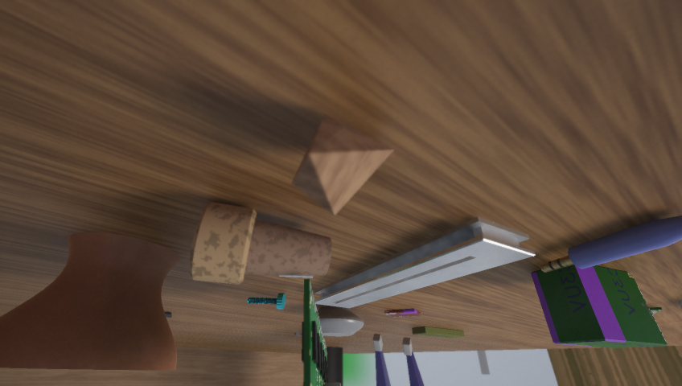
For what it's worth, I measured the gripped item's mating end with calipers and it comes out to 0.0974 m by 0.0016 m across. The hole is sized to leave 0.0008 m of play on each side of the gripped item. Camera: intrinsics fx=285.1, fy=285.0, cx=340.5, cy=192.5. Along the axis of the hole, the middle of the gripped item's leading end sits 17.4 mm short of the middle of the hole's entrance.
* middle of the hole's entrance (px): [384, 286]
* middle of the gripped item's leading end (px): [318, 324]
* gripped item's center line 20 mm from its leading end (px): [320, 381]
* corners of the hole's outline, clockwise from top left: [332, 302], [467, 256], [474, 258], [337, 303]
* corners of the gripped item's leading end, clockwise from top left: [304, 282], [310, 281], [326, 346], [323, 346]
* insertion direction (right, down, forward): [0.02, -0.85, 0.52]
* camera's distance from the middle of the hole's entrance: 14.1 cm
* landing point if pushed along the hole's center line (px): [321, 281]
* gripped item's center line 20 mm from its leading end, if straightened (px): [315, 381]

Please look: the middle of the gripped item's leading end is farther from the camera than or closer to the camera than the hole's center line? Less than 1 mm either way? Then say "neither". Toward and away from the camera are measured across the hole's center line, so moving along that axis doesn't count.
closer

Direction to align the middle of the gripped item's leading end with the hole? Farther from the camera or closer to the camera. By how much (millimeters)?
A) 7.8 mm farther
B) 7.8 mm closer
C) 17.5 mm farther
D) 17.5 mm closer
A

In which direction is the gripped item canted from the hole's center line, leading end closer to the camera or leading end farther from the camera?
farther

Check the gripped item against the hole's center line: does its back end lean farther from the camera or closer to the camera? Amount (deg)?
closer, 7°

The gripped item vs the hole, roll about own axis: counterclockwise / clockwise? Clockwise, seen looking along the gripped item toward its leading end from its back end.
counterclockwise

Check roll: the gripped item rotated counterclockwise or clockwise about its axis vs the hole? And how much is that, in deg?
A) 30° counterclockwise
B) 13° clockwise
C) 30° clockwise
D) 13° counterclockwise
A

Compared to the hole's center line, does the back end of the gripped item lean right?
yes

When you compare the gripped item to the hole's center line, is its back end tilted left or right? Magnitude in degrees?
right, 6°
